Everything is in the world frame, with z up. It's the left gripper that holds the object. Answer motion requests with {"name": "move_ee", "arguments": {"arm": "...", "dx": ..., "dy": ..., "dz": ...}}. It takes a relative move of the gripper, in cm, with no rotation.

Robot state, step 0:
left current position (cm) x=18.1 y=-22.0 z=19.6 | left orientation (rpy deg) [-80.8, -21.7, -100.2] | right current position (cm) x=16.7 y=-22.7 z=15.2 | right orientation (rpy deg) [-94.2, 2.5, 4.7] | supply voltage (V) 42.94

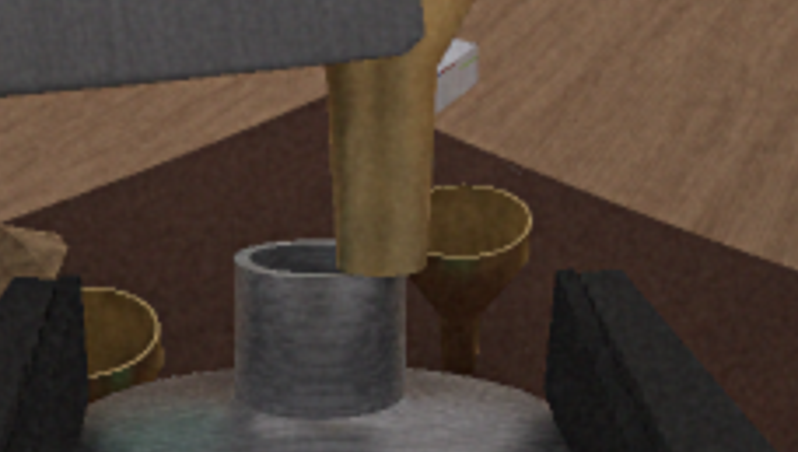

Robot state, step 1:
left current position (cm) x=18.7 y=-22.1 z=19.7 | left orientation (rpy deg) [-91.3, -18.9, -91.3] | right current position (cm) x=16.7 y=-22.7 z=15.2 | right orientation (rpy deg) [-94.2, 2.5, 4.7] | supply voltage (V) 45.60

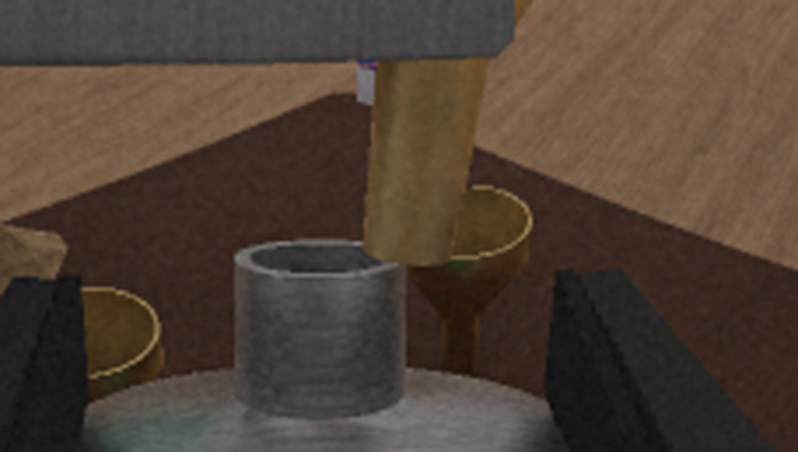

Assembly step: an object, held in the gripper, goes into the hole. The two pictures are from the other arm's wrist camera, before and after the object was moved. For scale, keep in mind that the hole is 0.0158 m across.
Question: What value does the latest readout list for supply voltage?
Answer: 45.60 V
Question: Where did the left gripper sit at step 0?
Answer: x=18.1 y=-22.0 z=19.6
